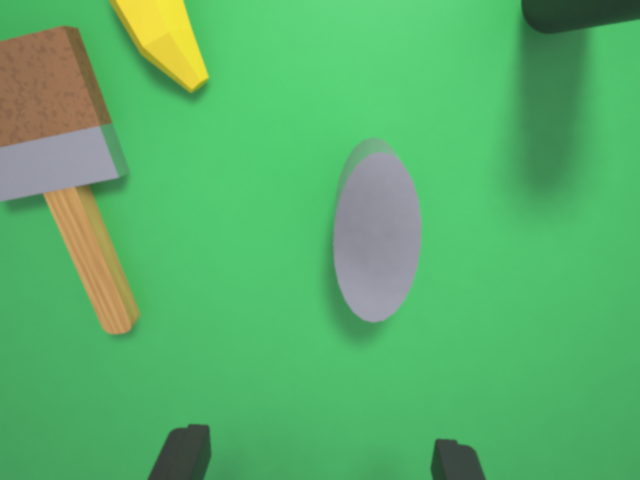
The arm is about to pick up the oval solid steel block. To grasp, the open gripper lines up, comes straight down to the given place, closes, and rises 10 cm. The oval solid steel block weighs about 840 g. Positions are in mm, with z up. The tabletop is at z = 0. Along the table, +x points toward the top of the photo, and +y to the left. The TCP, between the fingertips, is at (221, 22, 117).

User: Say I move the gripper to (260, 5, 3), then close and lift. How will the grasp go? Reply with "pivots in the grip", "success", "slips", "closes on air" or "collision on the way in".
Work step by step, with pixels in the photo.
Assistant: Open fingertips: (293, 218) and (429, 224)
Their height above the table: 3 mm
Way in: clear.
The fingers overlap it by 40 mm from their tips.
Width at the pads: 38 mm
Once gripped, the pads press on it head-on.
Weight: about 840 g
Center of mass: (373, 227), 3 mm horizontally from the middle of where it's gripped
The pads can hold that.
Answer: success
